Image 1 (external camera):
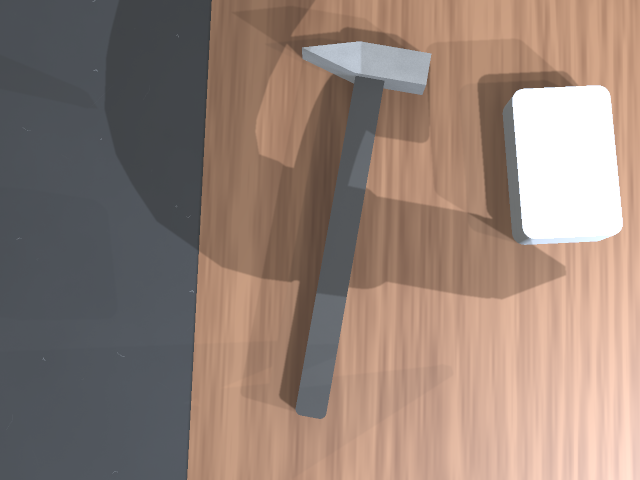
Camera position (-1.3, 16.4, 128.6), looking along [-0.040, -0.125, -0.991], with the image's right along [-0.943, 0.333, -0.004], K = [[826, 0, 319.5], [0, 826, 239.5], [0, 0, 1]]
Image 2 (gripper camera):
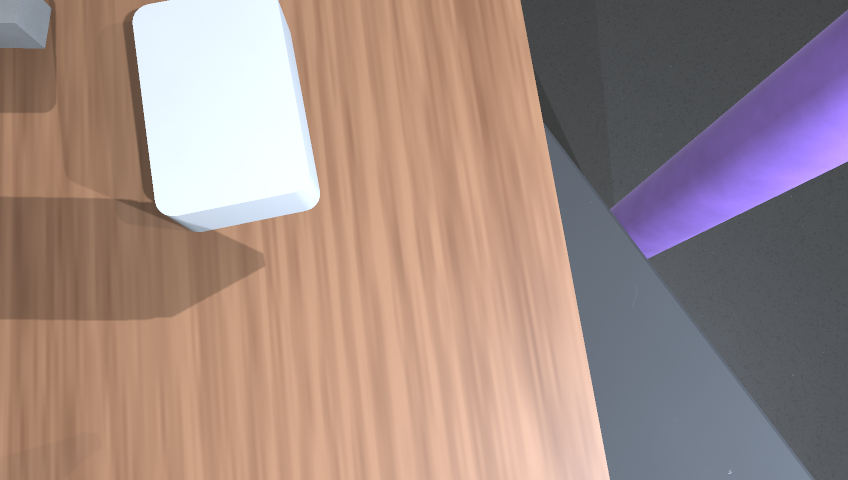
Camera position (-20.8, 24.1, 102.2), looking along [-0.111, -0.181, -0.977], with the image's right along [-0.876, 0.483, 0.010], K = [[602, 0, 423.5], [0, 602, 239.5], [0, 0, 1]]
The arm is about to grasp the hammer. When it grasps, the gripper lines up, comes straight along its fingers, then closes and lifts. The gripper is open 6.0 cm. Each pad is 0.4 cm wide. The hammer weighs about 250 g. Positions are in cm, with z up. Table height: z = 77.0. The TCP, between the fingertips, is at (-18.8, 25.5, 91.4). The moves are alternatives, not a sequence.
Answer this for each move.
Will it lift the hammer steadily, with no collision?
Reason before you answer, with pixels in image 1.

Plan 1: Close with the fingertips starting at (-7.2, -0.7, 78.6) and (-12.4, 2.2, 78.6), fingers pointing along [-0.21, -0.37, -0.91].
Open fingertips: (320, 58) and (414, 74)
Their height above the table: 1.6 cm
Way in: a finger hits the hammer at (415, 78).
Answer: No

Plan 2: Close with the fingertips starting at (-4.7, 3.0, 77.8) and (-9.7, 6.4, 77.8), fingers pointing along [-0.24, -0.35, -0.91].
Open fingertips: (303, 129) and (395, 153)
Their height above the table: 0.8 cm
Way in: clear.
The fingers overlap it by 1.0 cm from their tips.
Width at the pads: 1.8 cm
Once gripped, the pads press on it head-on.
Weight: about 250 g
Center of mass: (371, 92)
The pads can hold that.
Answer: Yes

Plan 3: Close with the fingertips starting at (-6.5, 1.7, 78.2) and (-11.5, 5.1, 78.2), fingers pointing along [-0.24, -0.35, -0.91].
Open fingertips: (322, 99) and (415, 122)
Their height above the table: 1.2 cm
Way in: clear.
The fingers overlap it by 0.4 cm from their tips.
Width at the pads: 1.8 cm
Once gripped, the pads press on it about 5° from head-on.
Weight: about 250 g
Center of mass: (371, 92)
The pads can hold that.
Answer: Yes
